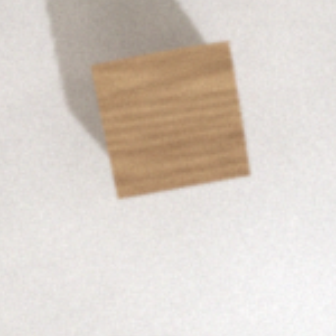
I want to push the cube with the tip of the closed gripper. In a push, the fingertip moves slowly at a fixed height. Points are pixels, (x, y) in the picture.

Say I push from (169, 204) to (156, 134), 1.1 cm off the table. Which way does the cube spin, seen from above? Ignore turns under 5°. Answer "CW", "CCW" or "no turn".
CW
